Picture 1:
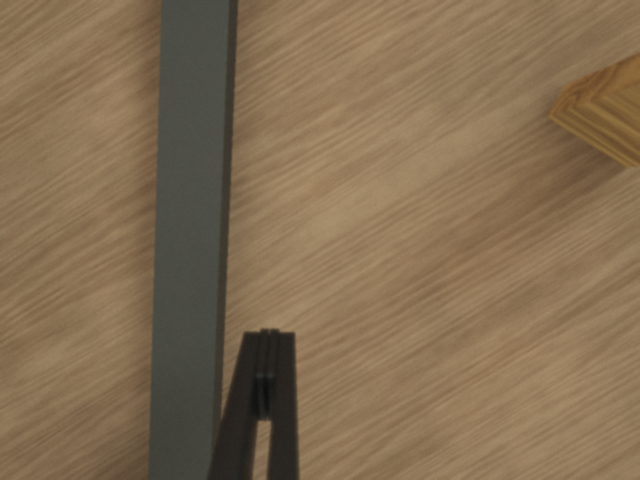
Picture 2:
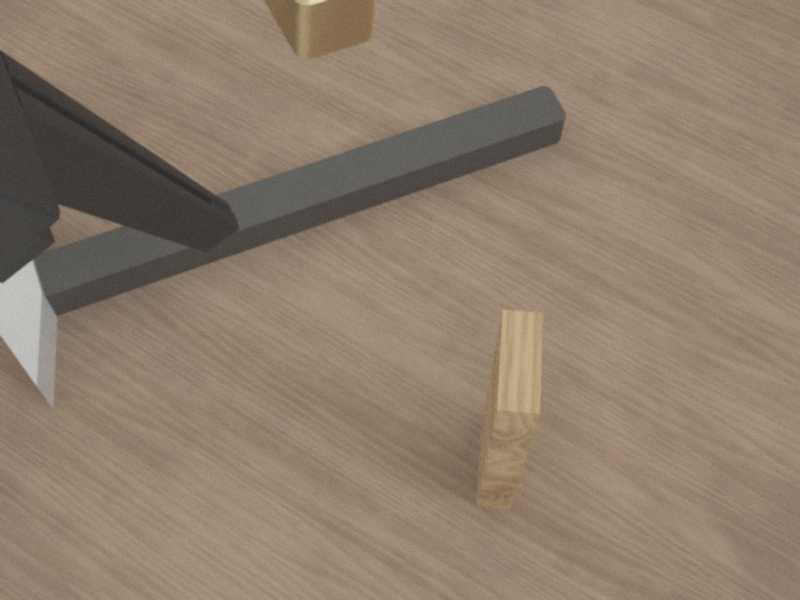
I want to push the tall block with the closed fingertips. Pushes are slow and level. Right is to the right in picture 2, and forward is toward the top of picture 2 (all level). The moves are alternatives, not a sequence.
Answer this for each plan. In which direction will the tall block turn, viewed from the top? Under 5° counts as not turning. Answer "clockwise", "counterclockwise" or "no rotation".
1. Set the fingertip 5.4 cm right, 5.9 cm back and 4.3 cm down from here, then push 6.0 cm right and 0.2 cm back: clockwise
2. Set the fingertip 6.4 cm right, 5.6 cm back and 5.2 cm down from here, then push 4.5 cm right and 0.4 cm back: clockwise
